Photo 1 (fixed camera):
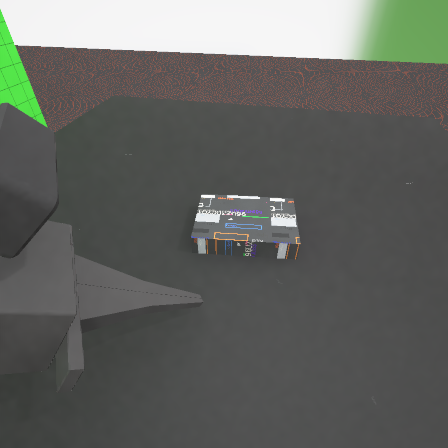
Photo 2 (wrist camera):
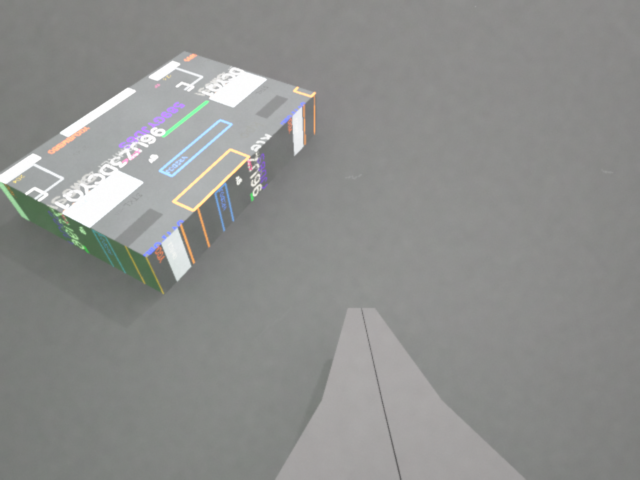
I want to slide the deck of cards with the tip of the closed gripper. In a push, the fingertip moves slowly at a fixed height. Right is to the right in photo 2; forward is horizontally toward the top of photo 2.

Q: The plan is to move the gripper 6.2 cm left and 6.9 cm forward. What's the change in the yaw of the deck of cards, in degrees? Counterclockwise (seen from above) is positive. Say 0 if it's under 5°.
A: 0

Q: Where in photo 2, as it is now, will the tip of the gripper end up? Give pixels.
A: [174, 145]

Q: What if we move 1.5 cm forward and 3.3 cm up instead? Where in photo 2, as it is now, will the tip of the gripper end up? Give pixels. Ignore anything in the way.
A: [366, 179]

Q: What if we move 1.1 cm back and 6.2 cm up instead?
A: [394, 153]

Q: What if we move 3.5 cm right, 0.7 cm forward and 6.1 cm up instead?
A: [595, 82]

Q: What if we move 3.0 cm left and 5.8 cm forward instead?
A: [263, 165]
